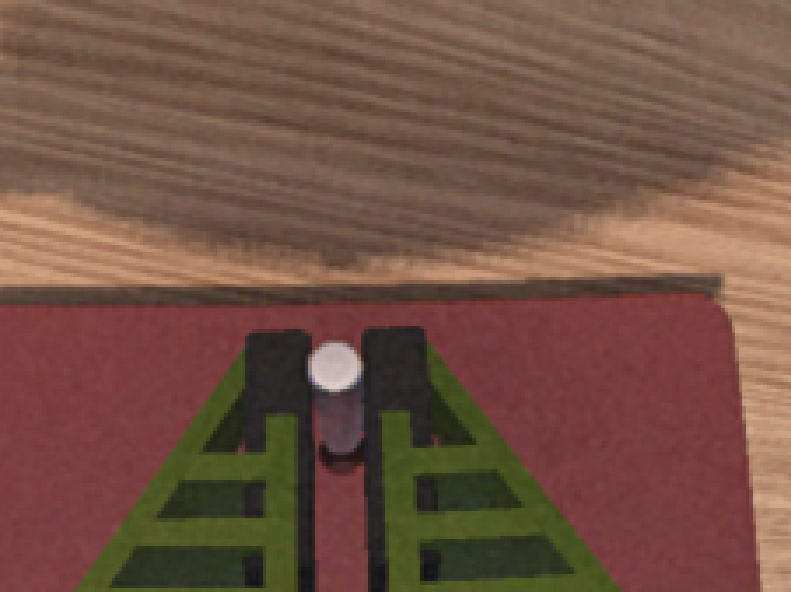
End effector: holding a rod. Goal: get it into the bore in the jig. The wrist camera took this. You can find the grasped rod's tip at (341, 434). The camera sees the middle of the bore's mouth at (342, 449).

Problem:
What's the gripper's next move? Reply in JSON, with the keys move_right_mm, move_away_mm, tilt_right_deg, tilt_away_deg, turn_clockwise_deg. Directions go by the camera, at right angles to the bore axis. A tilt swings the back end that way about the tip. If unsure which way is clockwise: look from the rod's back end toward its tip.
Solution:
{"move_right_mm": 0.0, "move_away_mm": 1.0, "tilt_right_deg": 0, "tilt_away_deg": 9, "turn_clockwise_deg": 0}

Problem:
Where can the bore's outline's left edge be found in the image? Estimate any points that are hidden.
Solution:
(318, 450)

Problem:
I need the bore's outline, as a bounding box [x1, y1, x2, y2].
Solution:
[318, 427, 365, 472]

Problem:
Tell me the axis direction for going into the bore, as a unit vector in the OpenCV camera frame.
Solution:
[0.07, 0.55, 0.83]

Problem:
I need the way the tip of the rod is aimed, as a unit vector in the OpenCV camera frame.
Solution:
[0.08, 0.41, 0.91]

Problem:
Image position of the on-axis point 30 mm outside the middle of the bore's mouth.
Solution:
(339, 367)

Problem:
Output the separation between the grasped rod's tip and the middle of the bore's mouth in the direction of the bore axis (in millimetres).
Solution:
9.6 mm

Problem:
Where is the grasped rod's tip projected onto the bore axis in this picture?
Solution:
(341, 426)

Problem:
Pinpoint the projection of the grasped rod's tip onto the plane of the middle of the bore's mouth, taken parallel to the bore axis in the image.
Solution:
(342, 457)

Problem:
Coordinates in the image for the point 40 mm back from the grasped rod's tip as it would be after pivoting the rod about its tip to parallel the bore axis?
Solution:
(336, 303)

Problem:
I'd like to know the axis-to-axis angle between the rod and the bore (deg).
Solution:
9.5 deg
